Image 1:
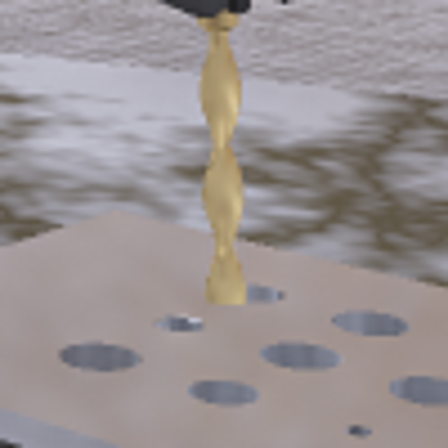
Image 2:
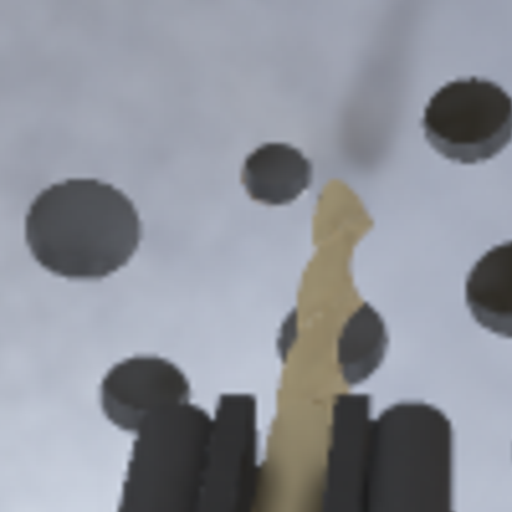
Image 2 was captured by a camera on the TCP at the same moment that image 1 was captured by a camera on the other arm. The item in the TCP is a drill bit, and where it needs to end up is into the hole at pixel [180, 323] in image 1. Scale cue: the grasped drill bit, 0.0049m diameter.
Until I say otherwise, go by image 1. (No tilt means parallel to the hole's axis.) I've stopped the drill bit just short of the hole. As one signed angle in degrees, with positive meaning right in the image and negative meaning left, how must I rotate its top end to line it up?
5°
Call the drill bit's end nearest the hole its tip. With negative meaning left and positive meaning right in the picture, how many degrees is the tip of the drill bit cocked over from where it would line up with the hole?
5°
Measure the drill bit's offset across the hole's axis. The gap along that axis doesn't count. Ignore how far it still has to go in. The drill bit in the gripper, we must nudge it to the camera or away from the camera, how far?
To the camera, 2.8 mm.
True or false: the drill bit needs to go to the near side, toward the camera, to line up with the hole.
True
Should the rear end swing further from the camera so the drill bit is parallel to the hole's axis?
yes
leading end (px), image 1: [225, 301]
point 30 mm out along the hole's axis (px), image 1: [197, 72]
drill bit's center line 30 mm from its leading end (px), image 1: [219, 53]
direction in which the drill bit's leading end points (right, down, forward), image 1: [0.06, 0.95, 0.32]
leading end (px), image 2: [347, 202]
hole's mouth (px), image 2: [276, 175]
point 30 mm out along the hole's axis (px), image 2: [270, 383]
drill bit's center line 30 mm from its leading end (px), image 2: [311, 406]
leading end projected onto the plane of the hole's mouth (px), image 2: [346, 189]
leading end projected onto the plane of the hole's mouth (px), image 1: [224, 319]
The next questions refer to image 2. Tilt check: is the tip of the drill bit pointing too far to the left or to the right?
right
